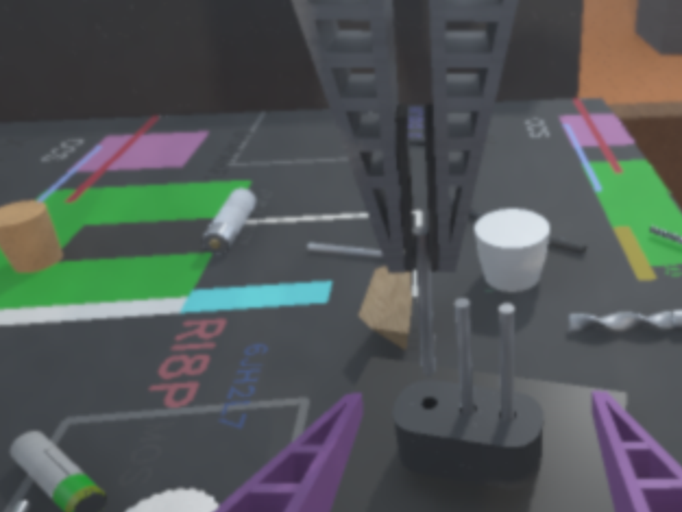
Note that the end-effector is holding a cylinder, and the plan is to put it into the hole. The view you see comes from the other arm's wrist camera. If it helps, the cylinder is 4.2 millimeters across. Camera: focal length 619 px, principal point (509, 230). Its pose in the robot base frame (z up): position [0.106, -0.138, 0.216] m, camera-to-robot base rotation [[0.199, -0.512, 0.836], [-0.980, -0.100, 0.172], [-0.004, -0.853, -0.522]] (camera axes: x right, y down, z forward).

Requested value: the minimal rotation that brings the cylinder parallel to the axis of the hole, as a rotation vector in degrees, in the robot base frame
[-4, 5, 0]

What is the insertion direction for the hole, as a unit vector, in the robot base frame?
[0.00, 0.00, -1.00]

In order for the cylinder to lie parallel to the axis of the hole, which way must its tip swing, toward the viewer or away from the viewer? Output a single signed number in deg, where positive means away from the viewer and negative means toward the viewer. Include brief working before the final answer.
If it were straight, the cylinder would be seen about 46° from end-on
It's seen about 40° from end-on
Its tail end leans 46 - 40 = 6° toward the viewer, so its tip points away from the viewer
=> -6
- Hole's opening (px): (429, 402)
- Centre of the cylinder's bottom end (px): (429, 374)
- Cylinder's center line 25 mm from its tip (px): (426, 318)
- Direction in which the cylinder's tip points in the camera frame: [-0.04, 0.80, 0.60]
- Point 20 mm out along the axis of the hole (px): (424, 357)
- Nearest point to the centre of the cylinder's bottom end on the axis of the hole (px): (426, 374)
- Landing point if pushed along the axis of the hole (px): (432, 402)
